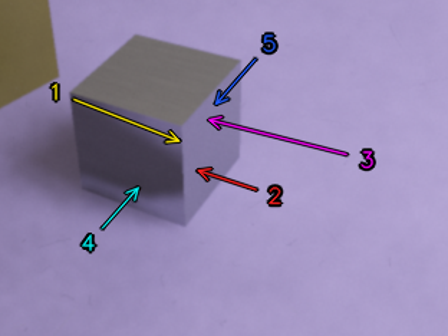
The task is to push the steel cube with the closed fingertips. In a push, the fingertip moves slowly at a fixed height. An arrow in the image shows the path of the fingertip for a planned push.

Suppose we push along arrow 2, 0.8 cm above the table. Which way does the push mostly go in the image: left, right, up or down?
left

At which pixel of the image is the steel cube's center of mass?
(159, 126)

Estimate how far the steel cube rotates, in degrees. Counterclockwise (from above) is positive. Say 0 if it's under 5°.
0
